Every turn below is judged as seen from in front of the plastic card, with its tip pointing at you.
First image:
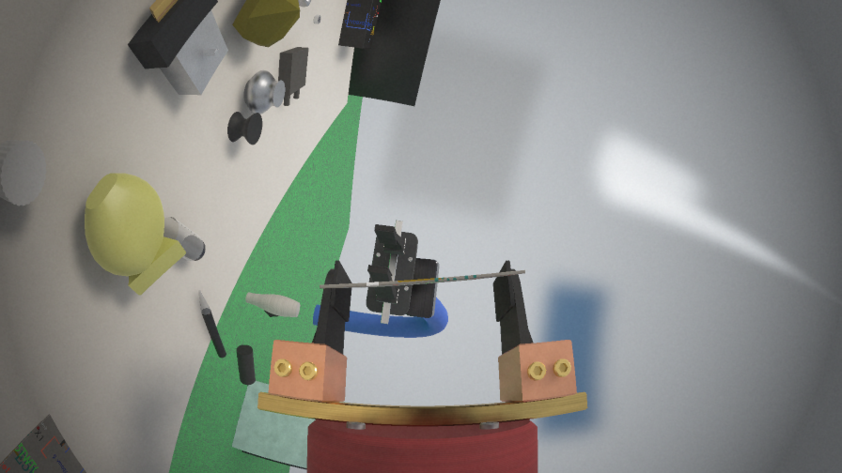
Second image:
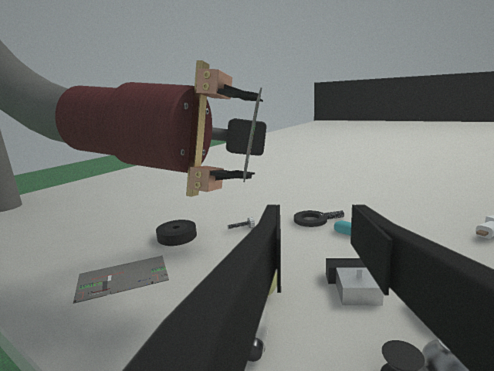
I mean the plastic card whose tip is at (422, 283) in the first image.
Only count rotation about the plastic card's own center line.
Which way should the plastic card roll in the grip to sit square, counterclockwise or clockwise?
counterclockwise

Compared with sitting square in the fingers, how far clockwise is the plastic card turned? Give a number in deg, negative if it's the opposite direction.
4
